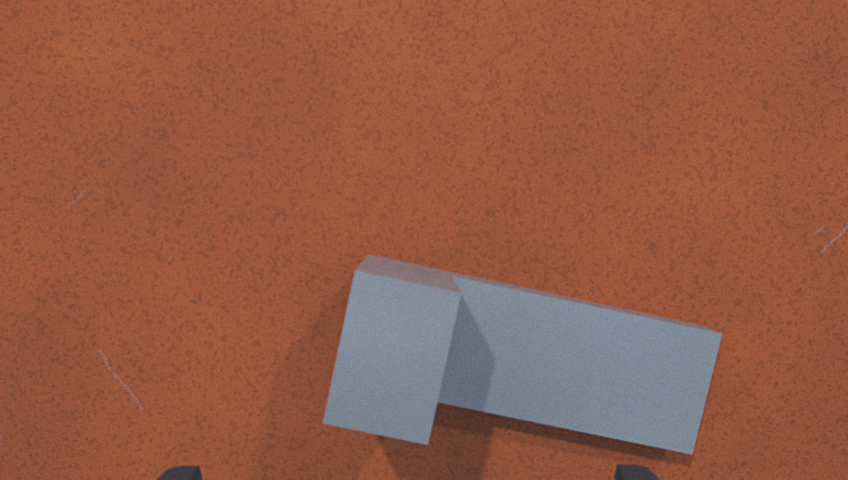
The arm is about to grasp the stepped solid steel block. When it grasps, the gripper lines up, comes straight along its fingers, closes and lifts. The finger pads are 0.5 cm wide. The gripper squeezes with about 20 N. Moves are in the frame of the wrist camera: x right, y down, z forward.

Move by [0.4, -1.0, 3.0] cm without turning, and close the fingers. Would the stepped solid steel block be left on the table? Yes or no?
No

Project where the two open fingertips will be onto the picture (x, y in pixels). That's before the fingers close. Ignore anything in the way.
[255, 395] and [594, 395]

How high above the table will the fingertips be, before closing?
2.4 cm

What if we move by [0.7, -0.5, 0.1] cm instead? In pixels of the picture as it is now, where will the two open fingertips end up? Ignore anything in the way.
[234, 446] and [645, 445]
